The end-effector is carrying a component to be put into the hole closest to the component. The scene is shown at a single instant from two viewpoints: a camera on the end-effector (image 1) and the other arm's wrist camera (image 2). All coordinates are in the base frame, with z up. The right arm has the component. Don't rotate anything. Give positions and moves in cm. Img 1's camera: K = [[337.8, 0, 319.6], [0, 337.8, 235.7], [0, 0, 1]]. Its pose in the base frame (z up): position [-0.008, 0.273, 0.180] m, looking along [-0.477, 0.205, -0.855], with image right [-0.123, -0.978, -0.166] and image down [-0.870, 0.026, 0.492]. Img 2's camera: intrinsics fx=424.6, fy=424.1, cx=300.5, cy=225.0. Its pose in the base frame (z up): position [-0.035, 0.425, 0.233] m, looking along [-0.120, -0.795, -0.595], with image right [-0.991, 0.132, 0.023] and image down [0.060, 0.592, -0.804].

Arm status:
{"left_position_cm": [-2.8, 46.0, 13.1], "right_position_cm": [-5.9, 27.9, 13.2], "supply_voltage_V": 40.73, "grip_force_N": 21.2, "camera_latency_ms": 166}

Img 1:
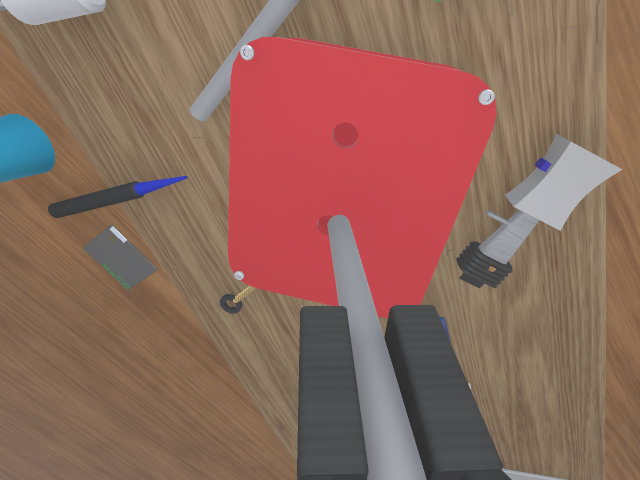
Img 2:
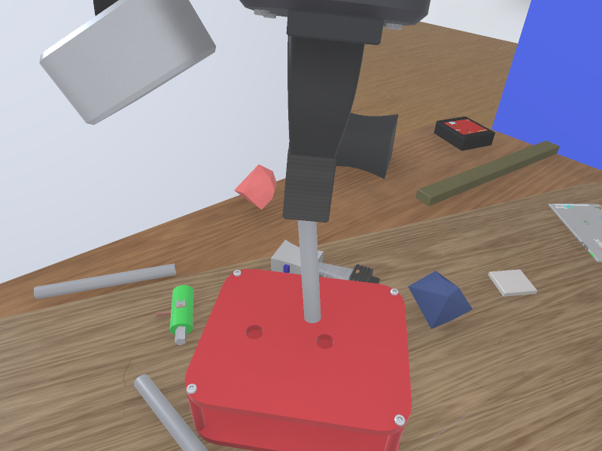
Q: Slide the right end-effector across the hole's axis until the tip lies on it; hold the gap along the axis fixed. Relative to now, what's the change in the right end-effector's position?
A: [-0.6, 0.6, 0.0]
